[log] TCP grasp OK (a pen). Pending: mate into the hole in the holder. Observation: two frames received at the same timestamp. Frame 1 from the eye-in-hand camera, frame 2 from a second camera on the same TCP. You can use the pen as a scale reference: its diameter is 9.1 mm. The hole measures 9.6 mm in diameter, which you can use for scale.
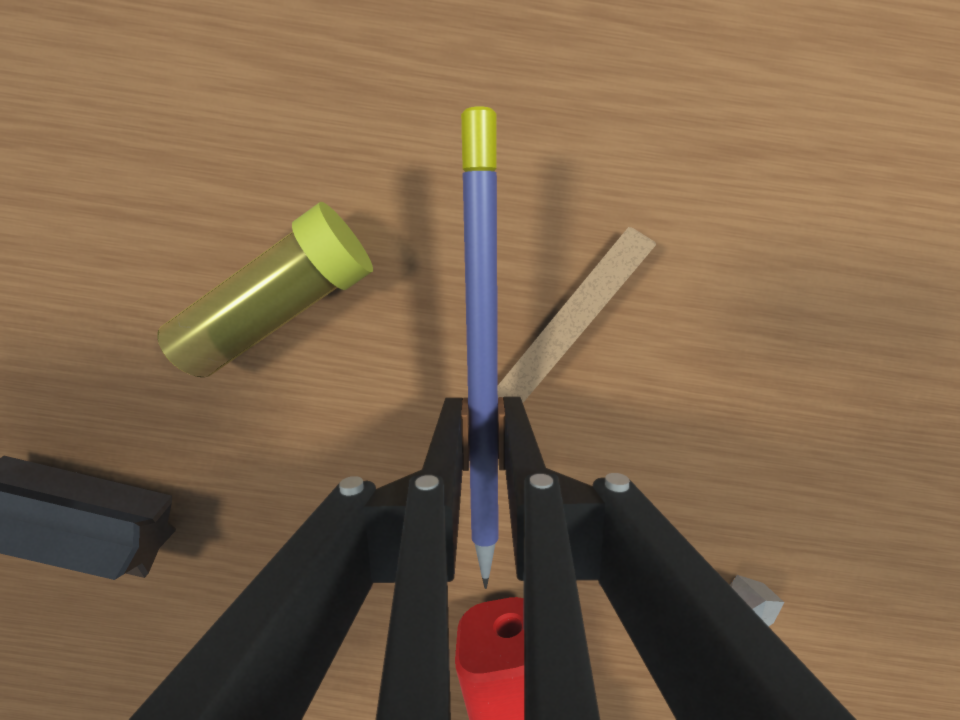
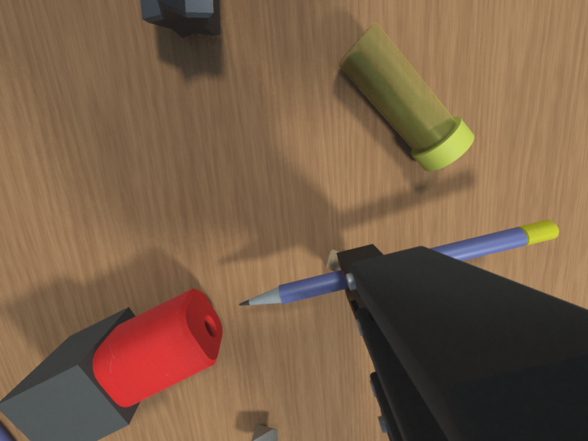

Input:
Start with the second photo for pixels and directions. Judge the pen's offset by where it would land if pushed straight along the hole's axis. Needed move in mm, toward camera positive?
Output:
-4.1 mm
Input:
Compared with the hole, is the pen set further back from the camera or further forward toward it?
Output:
Further forward
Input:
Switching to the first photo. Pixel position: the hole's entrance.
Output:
(508, 625)
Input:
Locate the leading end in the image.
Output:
(485, 587)
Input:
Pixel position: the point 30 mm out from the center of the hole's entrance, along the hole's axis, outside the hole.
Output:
(491, 552)
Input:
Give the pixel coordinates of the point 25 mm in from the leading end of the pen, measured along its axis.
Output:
(484, 526)
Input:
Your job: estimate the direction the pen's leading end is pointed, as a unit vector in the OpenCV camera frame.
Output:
[0.02, 0.96, 0.28]
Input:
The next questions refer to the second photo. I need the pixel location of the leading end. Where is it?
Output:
(239, 304)
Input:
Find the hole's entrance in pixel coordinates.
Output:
(210, 326)
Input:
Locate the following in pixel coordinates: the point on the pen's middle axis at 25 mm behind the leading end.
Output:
(289, 292)
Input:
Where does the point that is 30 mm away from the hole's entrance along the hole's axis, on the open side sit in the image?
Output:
(265, 299)
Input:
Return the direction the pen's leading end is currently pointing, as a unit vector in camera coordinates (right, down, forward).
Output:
[-0.97, 0.24, 0.04]
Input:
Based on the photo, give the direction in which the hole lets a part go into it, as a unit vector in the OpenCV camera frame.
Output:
[-0.90, 0.44, 0.00]
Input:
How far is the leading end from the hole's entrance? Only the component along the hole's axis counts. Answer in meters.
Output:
0.0183 m
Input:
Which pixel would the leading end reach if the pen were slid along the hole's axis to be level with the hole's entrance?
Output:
(205, 321)
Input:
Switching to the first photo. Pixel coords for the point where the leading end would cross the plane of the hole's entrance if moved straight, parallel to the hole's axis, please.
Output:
(496, 632)
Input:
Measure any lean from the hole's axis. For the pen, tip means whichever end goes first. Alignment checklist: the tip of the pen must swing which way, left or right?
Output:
right
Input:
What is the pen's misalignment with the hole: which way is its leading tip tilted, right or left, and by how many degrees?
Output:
Left, 10 degrees
